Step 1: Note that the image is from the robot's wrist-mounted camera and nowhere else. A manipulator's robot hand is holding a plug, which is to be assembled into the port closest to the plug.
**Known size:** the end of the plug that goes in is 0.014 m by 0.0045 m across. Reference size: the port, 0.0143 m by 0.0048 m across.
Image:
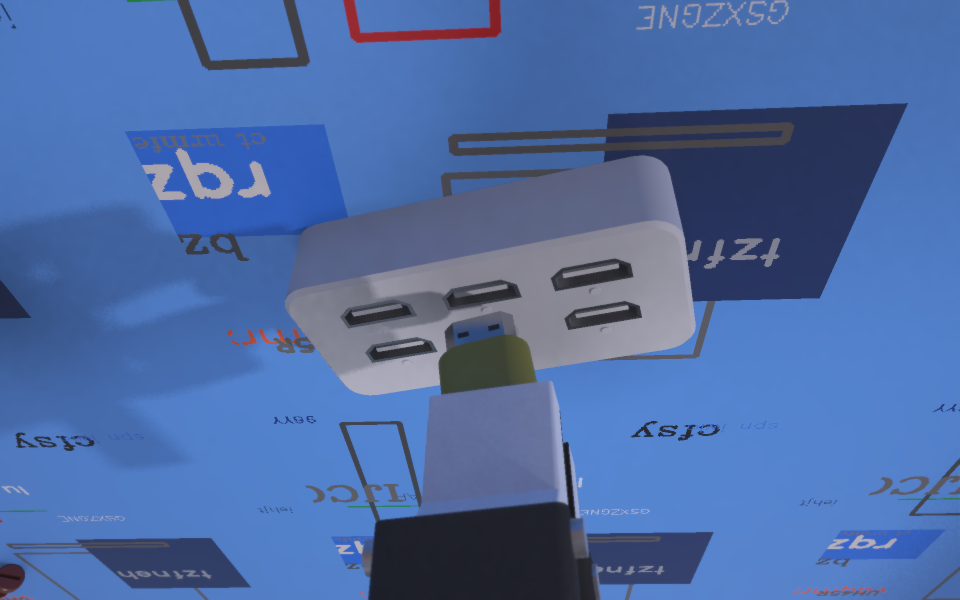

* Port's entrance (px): [480, 294]
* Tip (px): [478, 323]
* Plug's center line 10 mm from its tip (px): [484, 360]
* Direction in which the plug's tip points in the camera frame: [-0.12, -0.67, 0.73]
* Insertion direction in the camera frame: [0.01, -0.76, 0.65]
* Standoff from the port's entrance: 7.1 mm
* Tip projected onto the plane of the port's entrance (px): [479, 296]
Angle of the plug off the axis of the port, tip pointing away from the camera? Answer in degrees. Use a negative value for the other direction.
7.5
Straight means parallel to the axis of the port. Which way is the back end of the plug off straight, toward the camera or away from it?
Toward the camera, by 7.5°.
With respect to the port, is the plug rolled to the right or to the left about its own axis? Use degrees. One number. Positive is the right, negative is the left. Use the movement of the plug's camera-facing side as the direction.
4.1
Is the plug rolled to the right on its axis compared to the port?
Yes
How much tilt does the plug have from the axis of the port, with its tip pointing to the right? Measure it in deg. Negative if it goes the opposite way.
-7.0
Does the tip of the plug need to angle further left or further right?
Further right
